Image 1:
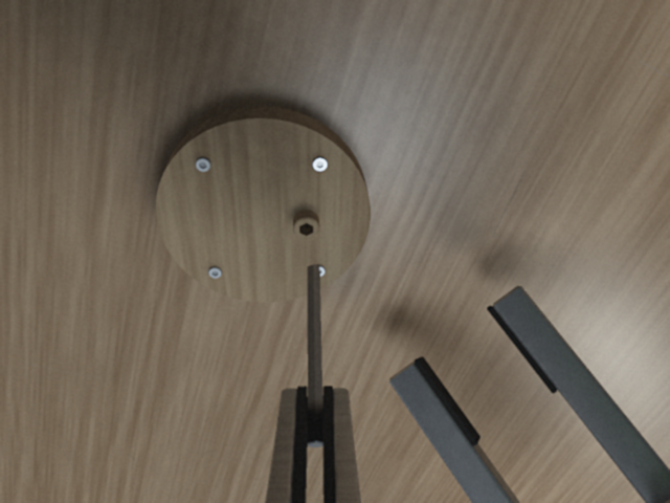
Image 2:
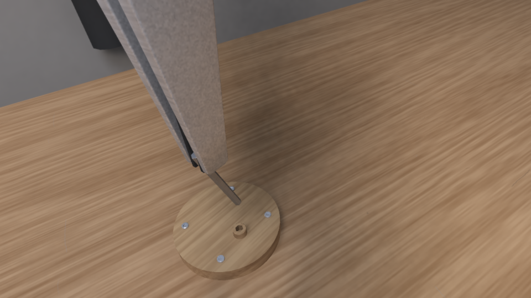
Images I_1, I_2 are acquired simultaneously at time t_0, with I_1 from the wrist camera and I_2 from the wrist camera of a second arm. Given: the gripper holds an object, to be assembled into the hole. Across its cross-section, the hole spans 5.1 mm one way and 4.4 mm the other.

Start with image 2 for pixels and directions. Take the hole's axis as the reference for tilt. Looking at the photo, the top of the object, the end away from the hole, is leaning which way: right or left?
left
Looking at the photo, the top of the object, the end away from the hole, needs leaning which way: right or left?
right
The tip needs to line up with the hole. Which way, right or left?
Left
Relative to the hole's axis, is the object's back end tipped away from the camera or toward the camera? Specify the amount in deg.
Toward, 10°
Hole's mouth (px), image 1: (306, 229)
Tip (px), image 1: (313, 267)
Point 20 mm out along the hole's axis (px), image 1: (307, 265)
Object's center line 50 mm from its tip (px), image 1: (315, 442)
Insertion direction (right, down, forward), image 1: [-0.05, -0.57, 0.82]
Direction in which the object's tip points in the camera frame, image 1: [-0.03, -0.80, 0.59]
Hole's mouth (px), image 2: (239, 228)
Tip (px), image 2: (238, 202)
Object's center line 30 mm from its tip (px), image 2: (215, 177)
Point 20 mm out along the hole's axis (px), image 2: (234, 208)
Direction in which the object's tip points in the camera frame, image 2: [0.30, 0.55, 0.78]
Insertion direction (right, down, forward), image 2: [0.07, 0.76, 0.65]
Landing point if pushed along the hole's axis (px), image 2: (243, 227)
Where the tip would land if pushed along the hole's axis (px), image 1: (311, 223)
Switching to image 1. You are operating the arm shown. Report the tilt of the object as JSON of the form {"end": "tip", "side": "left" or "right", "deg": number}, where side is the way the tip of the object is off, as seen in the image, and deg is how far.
{"end": "tip", "side": "right", "deg": 2}
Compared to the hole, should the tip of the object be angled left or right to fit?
Left.
